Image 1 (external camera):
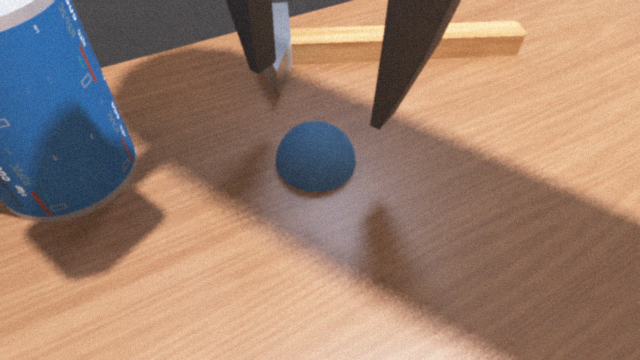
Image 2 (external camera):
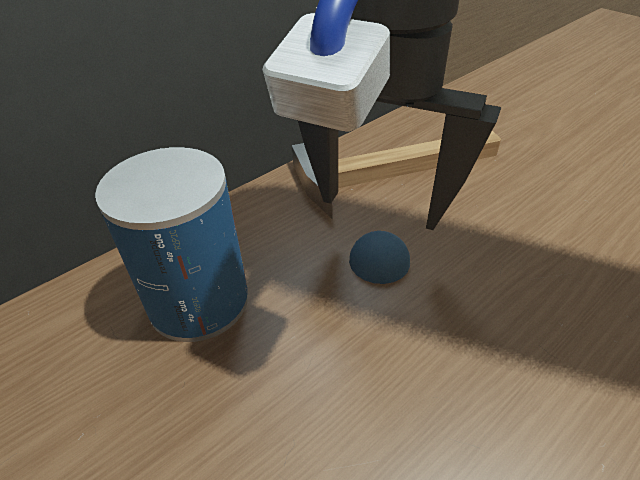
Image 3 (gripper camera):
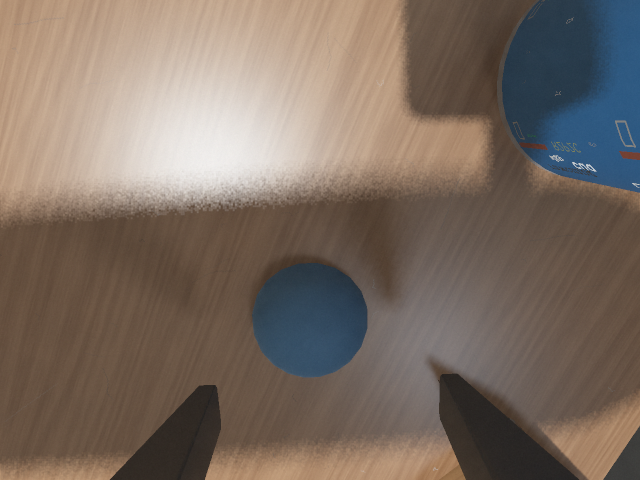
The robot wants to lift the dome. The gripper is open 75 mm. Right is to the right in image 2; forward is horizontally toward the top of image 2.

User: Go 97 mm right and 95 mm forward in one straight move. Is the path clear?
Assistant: Yes
